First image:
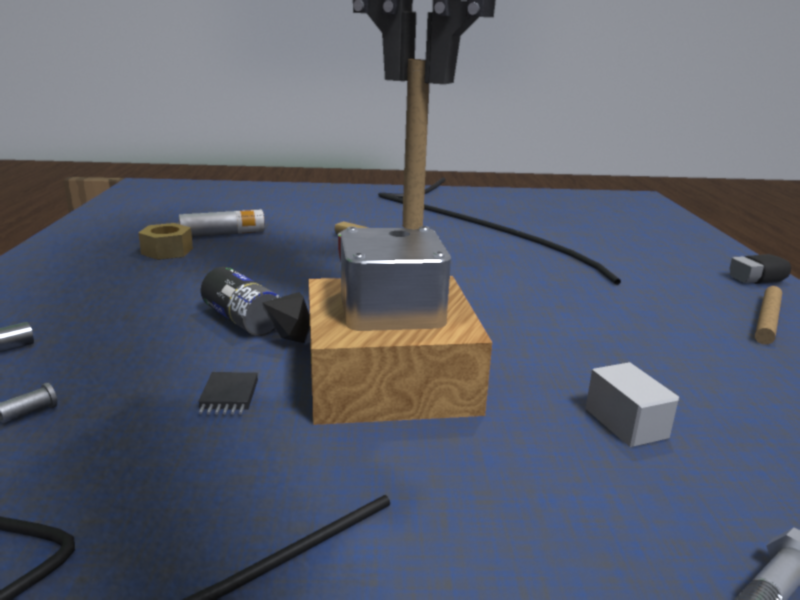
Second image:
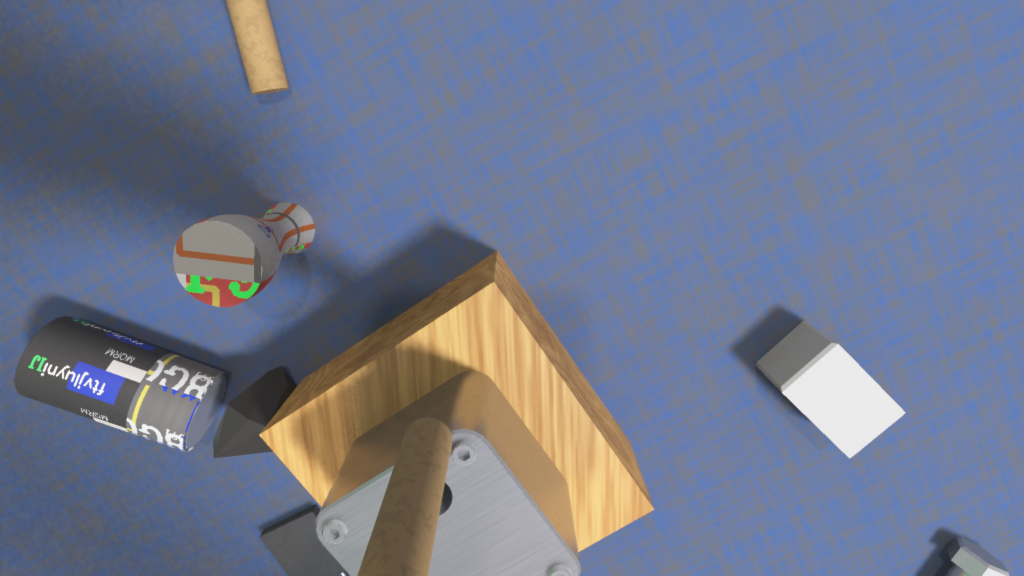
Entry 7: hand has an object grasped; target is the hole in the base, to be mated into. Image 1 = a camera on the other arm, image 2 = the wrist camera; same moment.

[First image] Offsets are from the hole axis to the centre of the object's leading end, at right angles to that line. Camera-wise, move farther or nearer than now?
Nearer

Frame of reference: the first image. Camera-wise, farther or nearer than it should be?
Farther

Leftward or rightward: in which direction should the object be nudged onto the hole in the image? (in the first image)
Leftward

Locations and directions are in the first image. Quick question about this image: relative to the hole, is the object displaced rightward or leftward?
It's displaced rightward.

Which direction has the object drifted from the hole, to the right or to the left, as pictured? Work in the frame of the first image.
It has drifted to the right.
